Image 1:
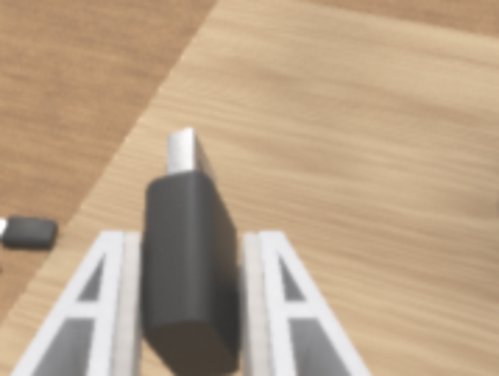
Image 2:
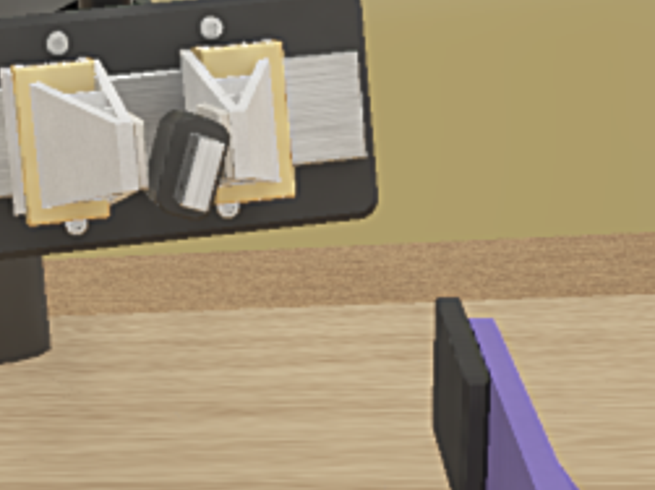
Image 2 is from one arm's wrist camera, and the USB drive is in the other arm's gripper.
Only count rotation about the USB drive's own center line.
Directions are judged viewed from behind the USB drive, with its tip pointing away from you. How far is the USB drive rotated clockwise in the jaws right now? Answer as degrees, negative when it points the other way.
-20
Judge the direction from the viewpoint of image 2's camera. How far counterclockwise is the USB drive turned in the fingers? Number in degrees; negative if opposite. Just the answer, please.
-20
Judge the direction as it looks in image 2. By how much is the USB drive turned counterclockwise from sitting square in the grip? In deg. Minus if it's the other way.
-20
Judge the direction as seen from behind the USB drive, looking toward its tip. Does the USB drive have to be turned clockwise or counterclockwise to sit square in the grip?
Clockwise
